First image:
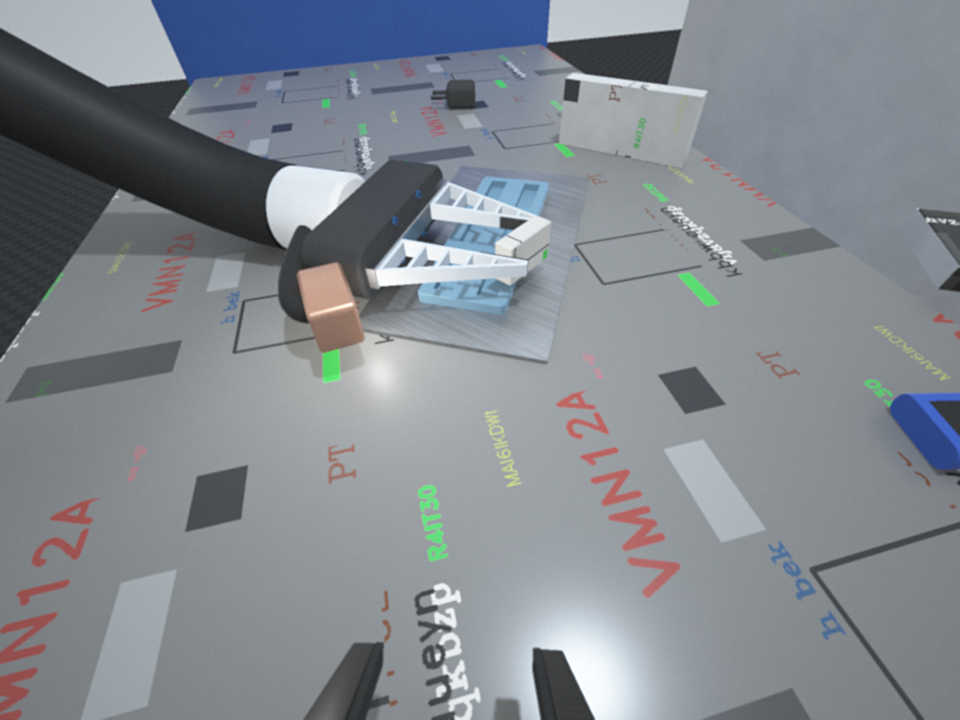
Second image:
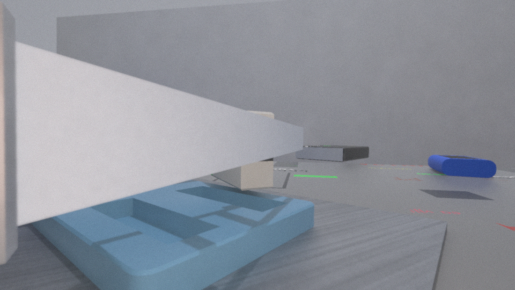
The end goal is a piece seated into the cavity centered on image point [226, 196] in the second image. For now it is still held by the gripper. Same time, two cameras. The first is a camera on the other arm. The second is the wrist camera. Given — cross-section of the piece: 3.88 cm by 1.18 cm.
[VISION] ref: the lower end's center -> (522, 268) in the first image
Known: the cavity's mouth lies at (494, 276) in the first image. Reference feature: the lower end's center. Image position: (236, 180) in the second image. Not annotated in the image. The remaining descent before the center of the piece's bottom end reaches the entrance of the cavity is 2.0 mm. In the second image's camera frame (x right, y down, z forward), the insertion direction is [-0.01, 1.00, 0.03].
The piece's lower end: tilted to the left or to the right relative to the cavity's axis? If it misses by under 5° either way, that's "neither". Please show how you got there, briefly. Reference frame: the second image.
Lower end at (236, 180)
10 mm back along its center line: (236, 155)
If it were straight, that would be at (236, 155)
The difference has a component of 0.0 px to the right
At about 2.52 px/mm, that's 0.0 / 2.52 = 0.0 mm
Its rear end leans asin(0.0 / 10) = 0° that way
So: neither
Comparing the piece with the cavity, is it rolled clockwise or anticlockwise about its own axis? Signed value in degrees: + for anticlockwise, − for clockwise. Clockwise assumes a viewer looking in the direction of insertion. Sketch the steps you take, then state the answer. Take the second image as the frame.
Across its lower end, its midline runs from (224, 181) to (248, 180)
Matched to the cavity, that would run from (227, 182) to (244, 179)
So it's rolled about 26° clockwise
So: -26
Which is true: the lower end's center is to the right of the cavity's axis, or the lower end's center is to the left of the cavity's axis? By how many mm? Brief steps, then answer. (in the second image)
Lower end at (236, 180), cavity at (226, 196)
Gap along the axis ≈ 2.0 mm
Pushed straight in, it lands at (236, 185)
Its miss has a component of 10.0 px to the right
Scale that way ≈ 2.77 px/mm
Offset = 10.0 / 2.77 = 3.6 mm
So: right, 3.6 mm
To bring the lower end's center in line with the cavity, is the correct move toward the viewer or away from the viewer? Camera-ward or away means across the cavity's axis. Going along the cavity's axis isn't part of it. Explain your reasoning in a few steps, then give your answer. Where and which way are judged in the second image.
The second image: lower end at (236, 180), cavity at (226, 196)
The first image: lower end at (522, 268), cavity at (494, 276)
Let g be the gap along the axis, d the offset away from the second image's camera, and s the offset to the right in the second image
s ≈ 3.6 mm
In the second image it looks 6.0 mm out along the axis: 0.98 g + 0.22 d = 6.0
In the first image it looks 17.5 mm across the axis (right is positive): 0.86 d + 0.5 s = 17.5
Solving: g = 2.0 mm, d = 18.3 mm
So: toward
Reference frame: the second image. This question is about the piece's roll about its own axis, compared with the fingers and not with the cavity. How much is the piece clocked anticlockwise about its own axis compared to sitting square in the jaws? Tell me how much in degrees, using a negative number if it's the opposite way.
-23
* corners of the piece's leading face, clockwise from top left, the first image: (496, 278), (533, 252), (545, 257), (510, 285)
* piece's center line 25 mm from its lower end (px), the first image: (524, 232)
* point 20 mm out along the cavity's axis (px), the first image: (494, 249)
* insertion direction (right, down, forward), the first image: [0.03, 0.68, 0.74]
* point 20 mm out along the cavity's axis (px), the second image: (226, 135)
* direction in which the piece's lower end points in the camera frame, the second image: [-0.02, 1.00, 0.02]
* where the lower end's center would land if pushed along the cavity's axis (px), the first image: (521, 270)
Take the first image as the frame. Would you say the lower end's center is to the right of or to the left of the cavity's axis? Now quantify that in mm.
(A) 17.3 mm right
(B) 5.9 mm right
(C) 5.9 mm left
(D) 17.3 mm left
A
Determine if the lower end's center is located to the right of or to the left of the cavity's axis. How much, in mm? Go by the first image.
right, 17.3 mm
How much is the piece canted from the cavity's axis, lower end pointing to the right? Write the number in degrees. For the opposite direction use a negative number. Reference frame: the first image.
0
